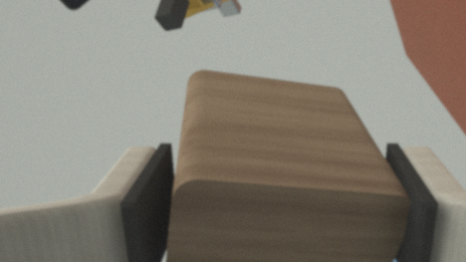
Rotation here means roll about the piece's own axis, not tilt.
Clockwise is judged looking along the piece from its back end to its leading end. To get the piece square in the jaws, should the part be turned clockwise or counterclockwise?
counterclockwise
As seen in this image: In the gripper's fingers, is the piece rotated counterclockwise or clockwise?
clockwise
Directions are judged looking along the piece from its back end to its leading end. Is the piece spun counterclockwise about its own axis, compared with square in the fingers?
no
